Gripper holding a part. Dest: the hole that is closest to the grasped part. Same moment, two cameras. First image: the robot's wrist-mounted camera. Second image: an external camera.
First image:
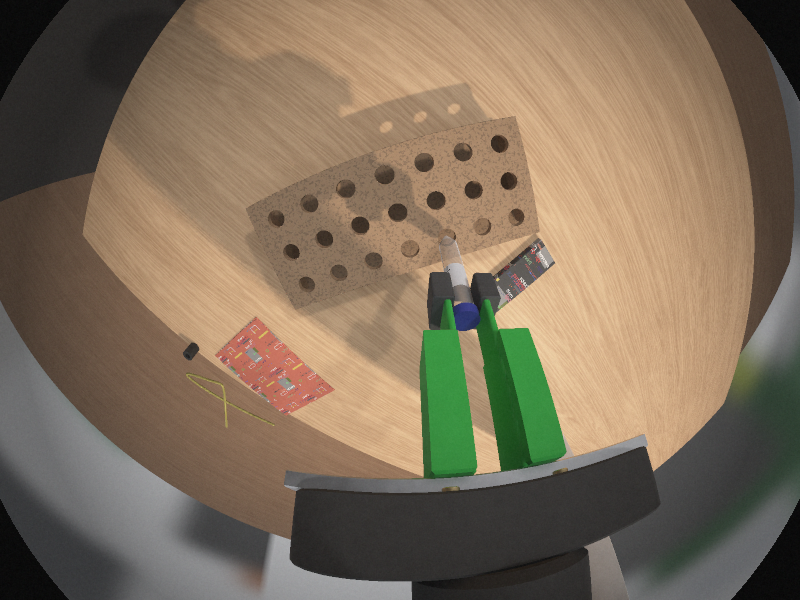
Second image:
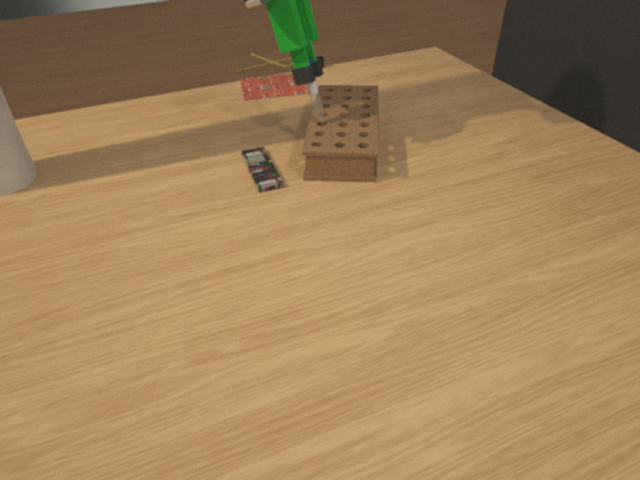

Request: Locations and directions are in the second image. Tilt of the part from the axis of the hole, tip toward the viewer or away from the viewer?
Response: Toward
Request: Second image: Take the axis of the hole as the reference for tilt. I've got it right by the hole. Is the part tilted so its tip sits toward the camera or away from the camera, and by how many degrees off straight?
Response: Tip toward the camera, 9.1°
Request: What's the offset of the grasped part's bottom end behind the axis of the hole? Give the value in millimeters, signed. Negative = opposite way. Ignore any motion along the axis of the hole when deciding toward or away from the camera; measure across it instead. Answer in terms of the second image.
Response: 0.8
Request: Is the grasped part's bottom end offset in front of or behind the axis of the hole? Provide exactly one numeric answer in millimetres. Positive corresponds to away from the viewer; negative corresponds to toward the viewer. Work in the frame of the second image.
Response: 0.8
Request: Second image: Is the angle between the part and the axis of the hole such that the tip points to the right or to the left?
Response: Right
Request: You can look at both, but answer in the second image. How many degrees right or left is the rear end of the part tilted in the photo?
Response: 14.1° left.
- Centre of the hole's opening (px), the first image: [446, 237]
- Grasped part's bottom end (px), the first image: [445, 237]
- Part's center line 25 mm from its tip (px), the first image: [451, 259]
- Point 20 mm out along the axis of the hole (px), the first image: [453, 245]
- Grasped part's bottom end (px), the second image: [322, 122]
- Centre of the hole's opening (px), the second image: [321, 123]
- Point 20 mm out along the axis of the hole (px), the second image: [321, 108]
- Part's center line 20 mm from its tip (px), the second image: [317, 106]
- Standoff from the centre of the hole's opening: 1.7 mm
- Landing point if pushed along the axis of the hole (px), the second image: [322, 123]
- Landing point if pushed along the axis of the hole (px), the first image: [445, 236]
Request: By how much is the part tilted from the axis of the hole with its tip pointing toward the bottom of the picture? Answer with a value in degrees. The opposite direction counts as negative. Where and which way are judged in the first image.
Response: -16.6
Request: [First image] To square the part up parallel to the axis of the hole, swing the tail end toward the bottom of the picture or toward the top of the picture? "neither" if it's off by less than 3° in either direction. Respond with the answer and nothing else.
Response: Up
